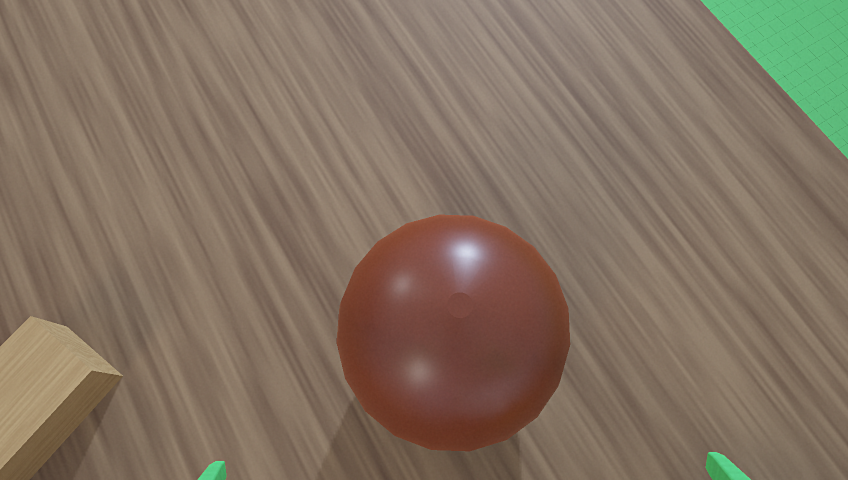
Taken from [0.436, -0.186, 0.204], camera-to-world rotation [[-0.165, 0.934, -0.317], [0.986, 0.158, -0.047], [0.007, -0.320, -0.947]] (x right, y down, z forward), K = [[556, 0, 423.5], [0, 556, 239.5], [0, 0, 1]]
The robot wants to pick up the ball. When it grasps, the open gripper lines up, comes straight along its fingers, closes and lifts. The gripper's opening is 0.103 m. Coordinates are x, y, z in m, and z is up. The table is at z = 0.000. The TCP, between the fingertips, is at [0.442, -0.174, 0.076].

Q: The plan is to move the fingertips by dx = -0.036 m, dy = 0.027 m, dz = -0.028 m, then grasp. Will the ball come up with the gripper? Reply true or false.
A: false

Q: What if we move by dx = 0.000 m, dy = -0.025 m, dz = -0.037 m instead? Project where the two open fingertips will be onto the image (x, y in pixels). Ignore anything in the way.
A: [181, 443] and [550, 437]

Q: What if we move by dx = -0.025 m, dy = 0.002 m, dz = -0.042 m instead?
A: [302, 370] and [646, 364]

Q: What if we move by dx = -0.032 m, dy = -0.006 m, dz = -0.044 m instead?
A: [282, 345] and [618, 339]
